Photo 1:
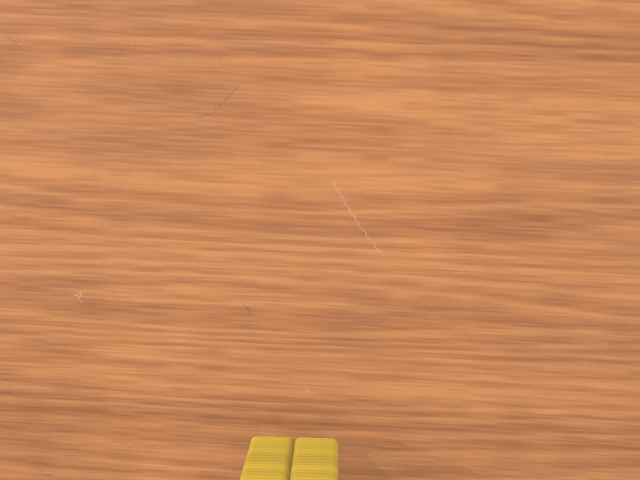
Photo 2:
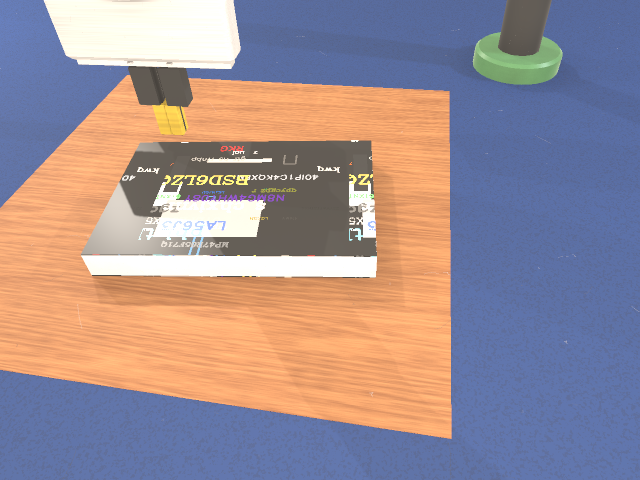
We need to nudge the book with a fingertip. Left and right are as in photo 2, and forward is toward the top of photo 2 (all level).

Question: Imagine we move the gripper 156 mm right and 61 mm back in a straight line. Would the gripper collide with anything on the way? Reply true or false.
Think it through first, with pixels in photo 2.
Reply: Path of the gripper's tip: [174, 130] to [345, 164]
Height above the table: 11 mm to 11 mm
After 82 mm, a finger hits the book at [266, 141].
Answer: true
